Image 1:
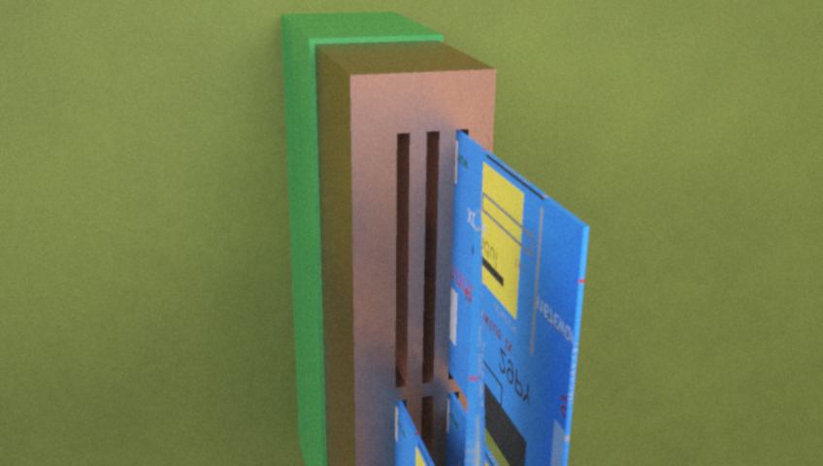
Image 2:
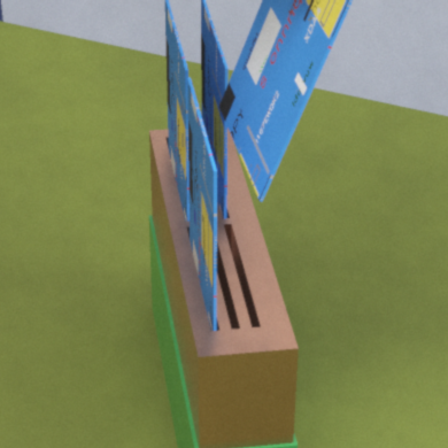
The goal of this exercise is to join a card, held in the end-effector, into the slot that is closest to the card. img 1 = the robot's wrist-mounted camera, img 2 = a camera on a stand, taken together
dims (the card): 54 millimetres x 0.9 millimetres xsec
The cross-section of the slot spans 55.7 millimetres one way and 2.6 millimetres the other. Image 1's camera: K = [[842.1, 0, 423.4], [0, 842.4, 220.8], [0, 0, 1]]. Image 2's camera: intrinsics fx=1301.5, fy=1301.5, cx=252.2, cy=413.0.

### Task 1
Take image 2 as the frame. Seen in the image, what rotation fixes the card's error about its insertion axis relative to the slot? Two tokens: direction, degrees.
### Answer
clockwise 3
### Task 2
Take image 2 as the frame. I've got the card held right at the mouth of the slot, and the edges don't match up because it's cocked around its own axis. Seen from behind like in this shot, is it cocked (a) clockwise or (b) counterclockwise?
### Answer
b
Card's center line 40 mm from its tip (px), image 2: [294, 22]
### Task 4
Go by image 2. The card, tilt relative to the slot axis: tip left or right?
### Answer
Left
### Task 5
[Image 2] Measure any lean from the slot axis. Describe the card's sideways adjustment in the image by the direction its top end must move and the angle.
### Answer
Left, 21°
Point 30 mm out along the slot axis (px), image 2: [242, 186]
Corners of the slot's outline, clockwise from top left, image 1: [396, 133], [409, 132], [407, 386], [395, 387]
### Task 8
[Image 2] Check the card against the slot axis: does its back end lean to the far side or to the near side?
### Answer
Far side
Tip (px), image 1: [481, 368]
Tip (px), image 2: [239, 152]
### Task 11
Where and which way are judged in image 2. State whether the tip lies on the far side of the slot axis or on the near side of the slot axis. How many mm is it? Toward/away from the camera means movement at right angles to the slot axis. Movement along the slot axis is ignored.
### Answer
0 mm
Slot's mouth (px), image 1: [402, 267]
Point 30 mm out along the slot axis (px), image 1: [450, 337]
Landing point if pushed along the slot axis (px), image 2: [237, 273]
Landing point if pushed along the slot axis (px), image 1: [407, 265]
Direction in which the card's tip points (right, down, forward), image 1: [0.07, -0.37, 0.93]
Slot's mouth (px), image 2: [241, 273]
